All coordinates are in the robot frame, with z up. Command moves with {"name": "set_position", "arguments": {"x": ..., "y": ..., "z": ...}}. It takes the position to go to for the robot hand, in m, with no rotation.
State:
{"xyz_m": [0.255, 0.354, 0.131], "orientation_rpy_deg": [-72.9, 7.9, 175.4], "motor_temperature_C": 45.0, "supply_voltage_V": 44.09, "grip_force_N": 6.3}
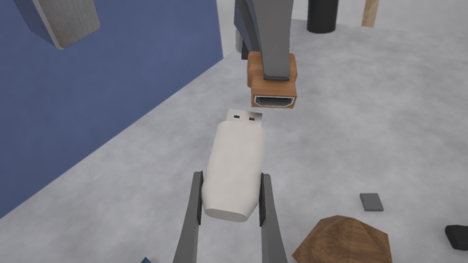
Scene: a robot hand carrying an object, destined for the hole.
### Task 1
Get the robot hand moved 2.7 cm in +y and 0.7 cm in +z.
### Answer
{"name": "set_position", "arguments": {"x": 0.255, "y": 0.381, "z": 0.138}}
